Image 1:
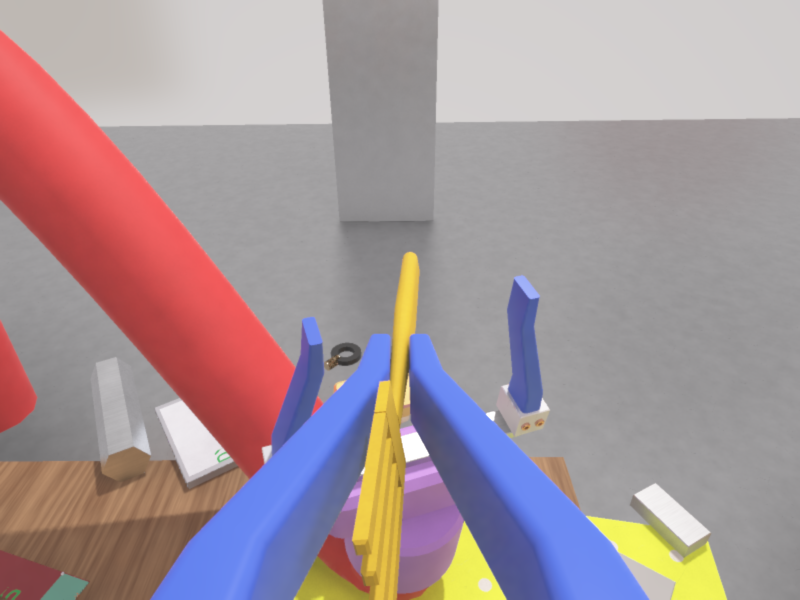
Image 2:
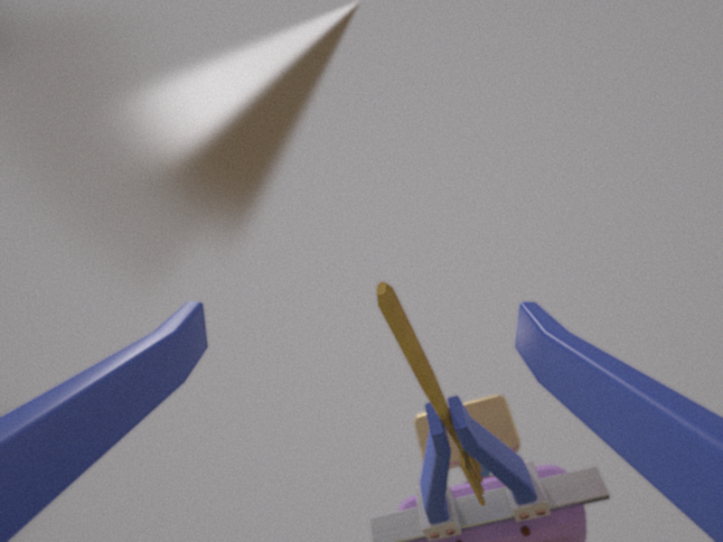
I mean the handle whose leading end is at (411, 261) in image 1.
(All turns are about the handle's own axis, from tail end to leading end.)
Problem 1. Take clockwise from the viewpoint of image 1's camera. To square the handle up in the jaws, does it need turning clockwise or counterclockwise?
clockwise
